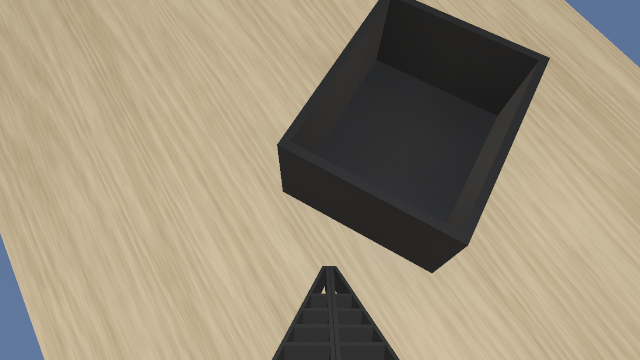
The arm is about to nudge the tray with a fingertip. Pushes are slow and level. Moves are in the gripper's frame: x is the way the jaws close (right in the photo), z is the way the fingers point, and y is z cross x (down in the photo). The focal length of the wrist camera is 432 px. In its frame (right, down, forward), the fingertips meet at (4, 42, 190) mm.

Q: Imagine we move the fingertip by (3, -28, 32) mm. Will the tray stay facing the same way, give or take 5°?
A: No.

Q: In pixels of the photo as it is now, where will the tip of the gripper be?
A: (335, 187)

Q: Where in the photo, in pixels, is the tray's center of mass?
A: (406, 134)

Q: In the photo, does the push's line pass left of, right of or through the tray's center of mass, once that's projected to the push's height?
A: Left of it

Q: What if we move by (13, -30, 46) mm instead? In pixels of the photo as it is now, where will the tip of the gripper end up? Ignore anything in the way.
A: (352, 171)

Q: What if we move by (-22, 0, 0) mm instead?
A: (277, 275)
